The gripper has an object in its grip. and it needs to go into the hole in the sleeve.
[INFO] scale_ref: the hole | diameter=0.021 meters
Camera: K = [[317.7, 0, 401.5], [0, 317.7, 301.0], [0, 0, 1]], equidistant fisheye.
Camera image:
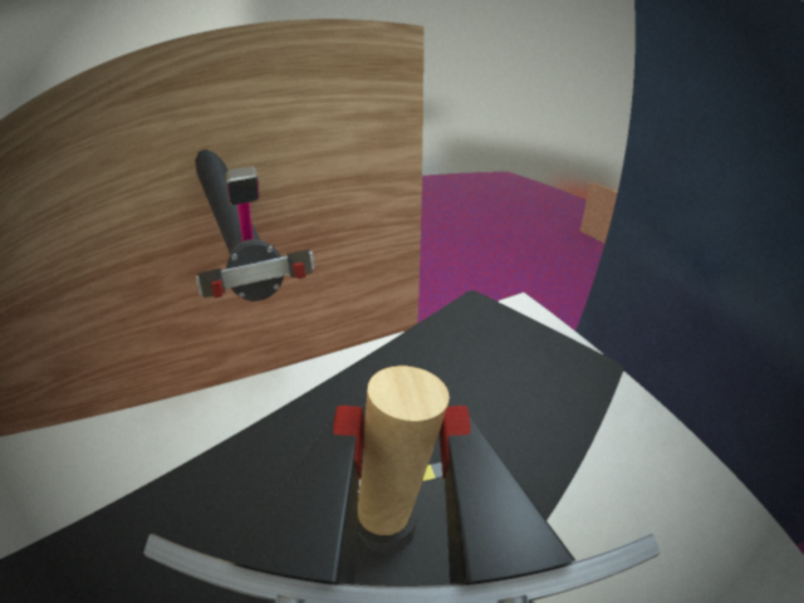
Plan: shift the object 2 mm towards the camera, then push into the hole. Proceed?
No. That move goes the wrong way. Tilt the object's upper end 9° left and 7° towards the camera, pivoting on its tip. Shift the object 2 mm away from the camera. Then push it straight in.
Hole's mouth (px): (384, 512)
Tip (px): (383, 513)
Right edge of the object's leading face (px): (408, 511)
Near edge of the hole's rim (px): (388, 535)
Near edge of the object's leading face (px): (387, 535)
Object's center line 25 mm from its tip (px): (390, 481)
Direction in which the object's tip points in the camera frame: [-0.13, 0.90, 0.43]
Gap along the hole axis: 4 mm
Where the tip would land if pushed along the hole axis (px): (384, 515)
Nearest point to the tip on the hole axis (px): (383, 509)
